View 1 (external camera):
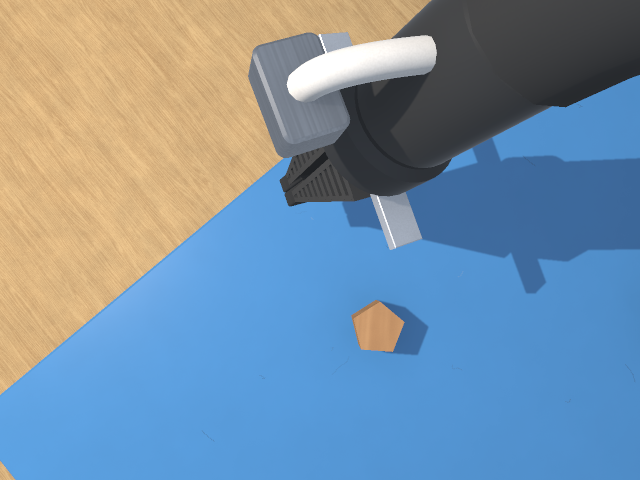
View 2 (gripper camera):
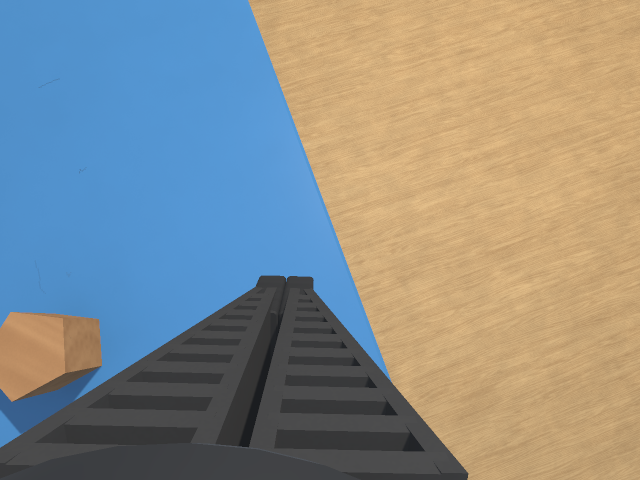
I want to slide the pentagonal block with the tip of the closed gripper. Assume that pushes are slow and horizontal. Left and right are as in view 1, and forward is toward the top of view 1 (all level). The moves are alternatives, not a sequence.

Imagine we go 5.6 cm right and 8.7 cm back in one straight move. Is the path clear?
Yes

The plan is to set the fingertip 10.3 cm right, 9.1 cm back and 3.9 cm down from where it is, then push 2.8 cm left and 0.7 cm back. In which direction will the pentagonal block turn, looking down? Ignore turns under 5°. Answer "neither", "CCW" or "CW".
neither

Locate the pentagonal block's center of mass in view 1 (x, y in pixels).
(376, 326)

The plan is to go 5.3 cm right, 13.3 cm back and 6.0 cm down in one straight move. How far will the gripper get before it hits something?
About 9.4 cm

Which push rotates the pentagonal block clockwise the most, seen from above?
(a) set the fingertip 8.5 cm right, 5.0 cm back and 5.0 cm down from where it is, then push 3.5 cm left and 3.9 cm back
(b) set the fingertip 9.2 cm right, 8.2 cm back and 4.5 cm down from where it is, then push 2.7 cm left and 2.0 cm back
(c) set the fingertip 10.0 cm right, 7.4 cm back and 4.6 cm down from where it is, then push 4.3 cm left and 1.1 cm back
(b)

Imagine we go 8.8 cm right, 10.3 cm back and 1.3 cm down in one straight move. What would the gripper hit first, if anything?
Nothing
